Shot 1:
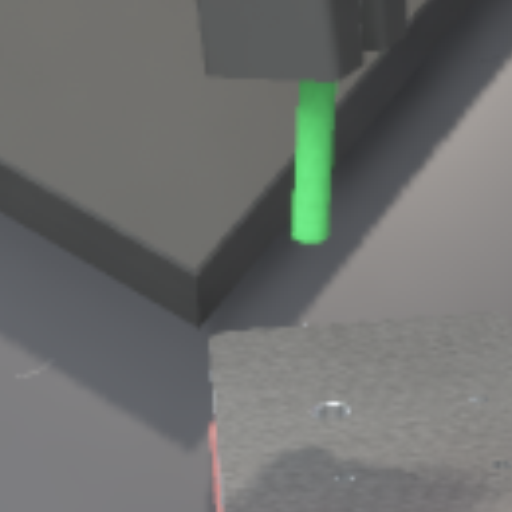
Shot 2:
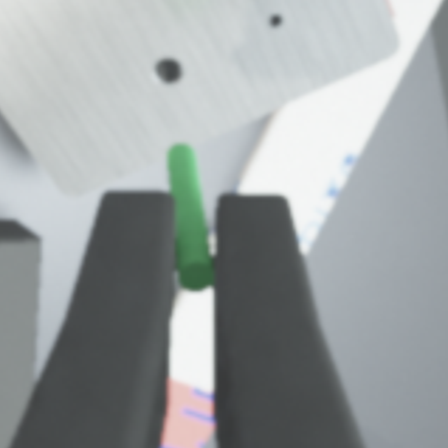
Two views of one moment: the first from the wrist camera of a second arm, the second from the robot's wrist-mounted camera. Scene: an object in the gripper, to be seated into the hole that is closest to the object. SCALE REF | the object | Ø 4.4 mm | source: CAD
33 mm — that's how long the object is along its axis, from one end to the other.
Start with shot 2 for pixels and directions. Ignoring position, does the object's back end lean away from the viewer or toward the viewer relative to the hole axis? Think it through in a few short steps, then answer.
If it were straight, the object would be seen about 32° from end-on
It's seen about 25° from end-on
Its back end leans 32 - 25 = 7° toward the viewer, so its leading end points away from the viewer
=> toward
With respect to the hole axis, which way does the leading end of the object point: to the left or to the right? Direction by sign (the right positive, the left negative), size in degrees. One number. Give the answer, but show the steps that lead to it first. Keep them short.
Leading end at (180, 156)
30 mm back along its center line: (194, 263)
If it were straight, that would be at (179, 288)
The difference has a component of 14.5 px to the right
At about 8.34 px/mm, that's 14.5 / 8.34 = 1.7 mm
Its back end leans asin(1.7 / 30) = 3° that way, so its leading end points to the left
=> -3
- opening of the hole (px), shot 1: (330, 411)
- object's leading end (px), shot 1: (310, 234)
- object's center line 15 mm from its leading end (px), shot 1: (315, 124)
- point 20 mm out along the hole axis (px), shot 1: (323, 265)
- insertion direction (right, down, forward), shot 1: [0.03, 0.94, 0.33]
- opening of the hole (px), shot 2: (168, 71)
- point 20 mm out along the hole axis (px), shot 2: (165, 135)
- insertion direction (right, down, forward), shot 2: [0.00, -0.66, 0.75]
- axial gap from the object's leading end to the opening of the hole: 24.8 mm
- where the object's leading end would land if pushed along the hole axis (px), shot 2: (181, 75)
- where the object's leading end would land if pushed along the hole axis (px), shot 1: (319, 417)
